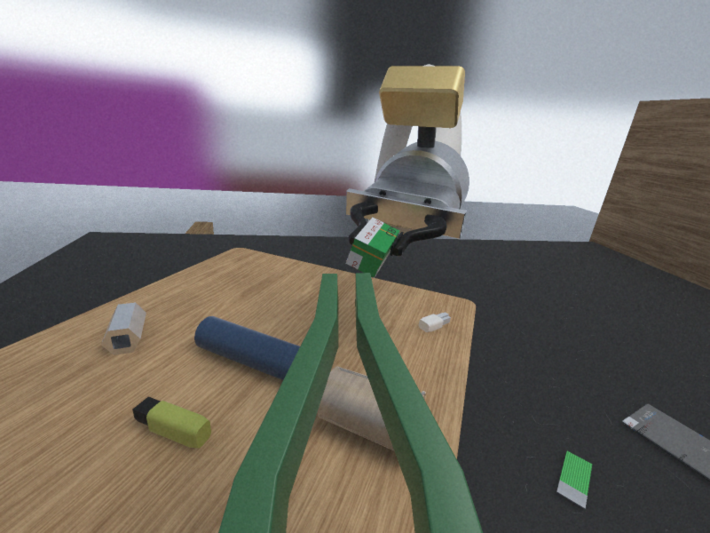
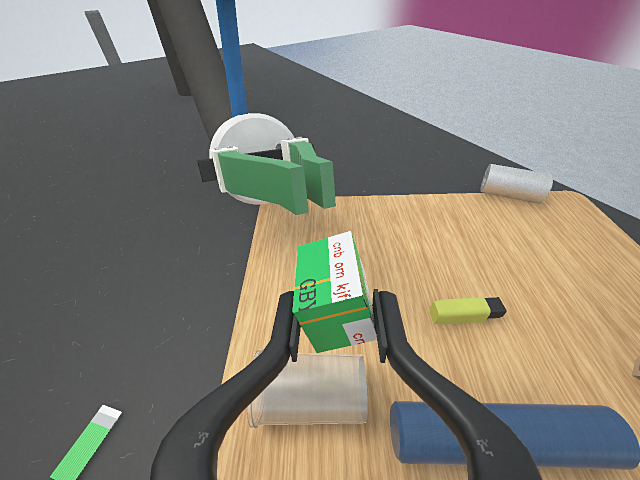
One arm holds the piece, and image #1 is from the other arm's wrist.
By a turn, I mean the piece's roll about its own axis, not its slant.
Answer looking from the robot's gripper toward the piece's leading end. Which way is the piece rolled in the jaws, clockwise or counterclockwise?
counterclockwise

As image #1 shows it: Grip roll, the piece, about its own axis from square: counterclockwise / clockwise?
clockwise
